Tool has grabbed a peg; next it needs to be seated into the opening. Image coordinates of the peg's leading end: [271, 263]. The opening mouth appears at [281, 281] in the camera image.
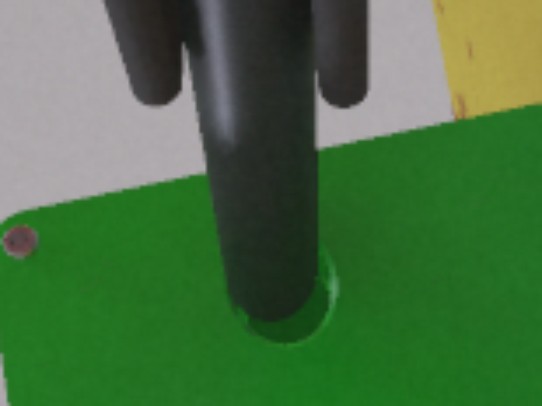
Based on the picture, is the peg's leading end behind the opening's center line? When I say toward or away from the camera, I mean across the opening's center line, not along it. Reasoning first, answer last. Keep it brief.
Tip at [271, 263], opening at [281, 281]
Gap along the axis ≈ 2.7 mm
Pushed straight in, it lands at [273, 270]
Its miss has a component of 12.9 px away from the viewer
Scale that way ≈ 6.23 px/mm
Offset = 12.9 / 6.23 = 2.1 mm
=> yes
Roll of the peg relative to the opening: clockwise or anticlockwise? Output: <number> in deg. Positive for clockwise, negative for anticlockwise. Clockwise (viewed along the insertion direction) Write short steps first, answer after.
Across its tip, its midline runs from [224, 262] to [318, 264]
Matched to the opening, that would run from [225, 271] to [317, 255]
So it's rolled about 12° clockwise
=> +12
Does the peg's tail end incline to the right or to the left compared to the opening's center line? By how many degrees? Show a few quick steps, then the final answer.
Tip at [271, 263]
50 mm back along its center line: [254, 78]
If it were straight, that would be at [219, 85]
The difference has a component of 35.5 px to the right
At about 8.89 px/mm, that's 35.5 / 8.89 = 4.0 mm
Its tail end leans asin(4.0 / 50) = 5° that way, so its tip points to the left
=> right, 5 degrees
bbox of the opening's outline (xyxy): [231, 222, 330, 342]
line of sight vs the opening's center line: 24 degrees
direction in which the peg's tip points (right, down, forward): [-0.06, 0.30, 0.95]
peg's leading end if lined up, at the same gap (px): [279, 274]
